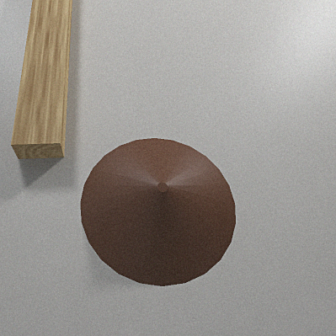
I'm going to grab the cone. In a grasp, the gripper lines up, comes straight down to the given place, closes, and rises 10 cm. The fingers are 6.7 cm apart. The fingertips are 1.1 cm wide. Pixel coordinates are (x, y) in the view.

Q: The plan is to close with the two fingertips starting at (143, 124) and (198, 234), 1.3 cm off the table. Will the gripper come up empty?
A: Yes
